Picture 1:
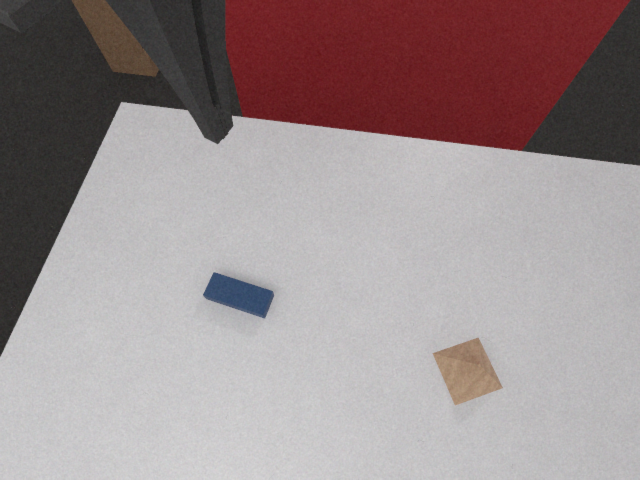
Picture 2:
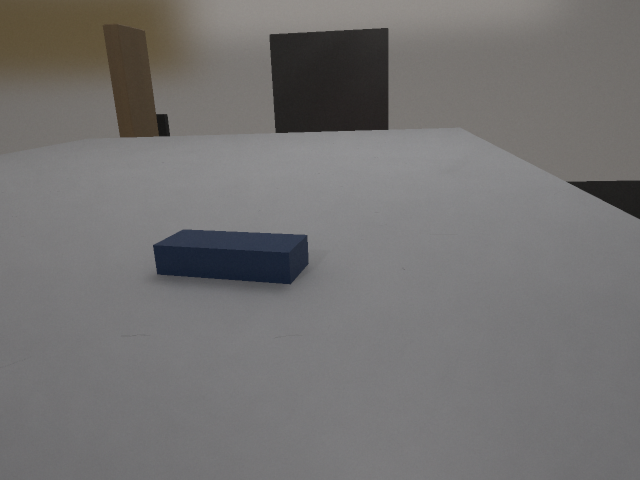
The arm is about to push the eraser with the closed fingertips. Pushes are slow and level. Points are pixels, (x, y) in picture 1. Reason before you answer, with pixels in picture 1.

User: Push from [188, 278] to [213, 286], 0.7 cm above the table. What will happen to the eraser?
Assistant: Center of mass: [239, 295]
The line of the push goes through the center of mass.
That leaves almost no lever to turn it.
Answer: It slides along with almost no turn.
